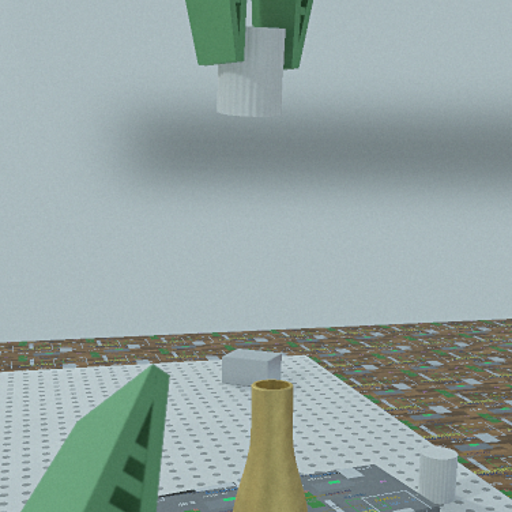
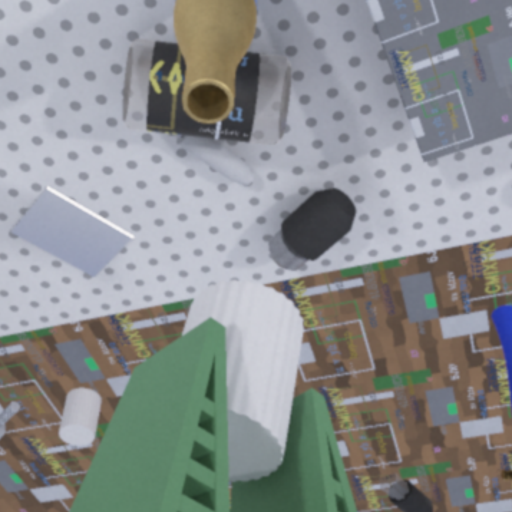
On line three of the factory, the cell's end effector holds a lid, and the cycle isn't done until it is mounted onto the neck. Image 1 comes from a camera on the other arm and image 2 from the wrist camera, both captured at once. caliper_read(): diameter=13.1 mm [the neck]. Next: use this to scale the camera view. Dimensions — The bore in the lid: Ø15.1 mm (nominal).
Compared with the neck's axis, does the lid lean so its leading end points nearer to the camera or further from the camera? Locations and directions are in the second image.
nearer
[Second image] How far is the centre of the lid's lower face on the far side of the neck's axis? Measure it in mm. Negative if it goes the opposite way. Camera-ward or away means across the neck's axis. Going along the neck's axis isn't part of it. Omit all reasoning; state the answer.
-9
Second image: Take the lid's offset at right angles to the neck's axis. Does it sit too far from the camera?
No.
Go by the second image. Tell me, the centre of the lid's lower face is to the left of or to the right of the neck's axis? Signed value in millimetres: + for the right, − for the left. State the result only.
10
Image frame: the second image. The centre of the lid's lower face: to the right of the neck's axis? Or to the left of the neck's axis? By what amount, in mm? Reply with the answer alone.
right, 10 mm
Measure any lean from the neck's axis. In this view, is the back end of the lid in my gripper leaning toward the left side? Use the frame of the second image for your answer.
Yes
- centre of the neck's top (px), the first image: [272, 384]
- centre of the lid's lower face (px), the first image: [249, 113]
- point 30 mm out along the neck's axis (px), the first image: [274, 289]
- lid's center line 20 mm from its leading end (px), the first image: [251, 43]
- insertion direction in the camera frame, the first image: [-0.01, 0.98, 0.20]
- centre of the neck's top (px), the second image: [208, 102]
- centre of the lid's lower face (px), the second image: [246, 320]
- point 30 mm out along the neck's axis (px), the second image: [202, 173]
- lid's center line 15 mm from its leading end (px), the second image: [229, 393]
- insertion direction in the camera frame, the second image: [0.01, -0.65, 0.76]
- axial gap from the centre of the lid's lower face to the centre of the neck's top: 82 mm
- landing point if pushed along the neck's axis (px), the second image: [249, 73]
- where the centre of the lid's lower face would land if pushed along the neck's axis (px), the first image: [246, 375]
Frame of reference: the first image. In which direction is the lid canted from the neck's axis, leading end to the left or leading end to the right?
left
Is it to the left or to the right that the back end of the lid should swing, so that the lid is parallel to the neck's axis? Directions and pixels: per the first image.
left
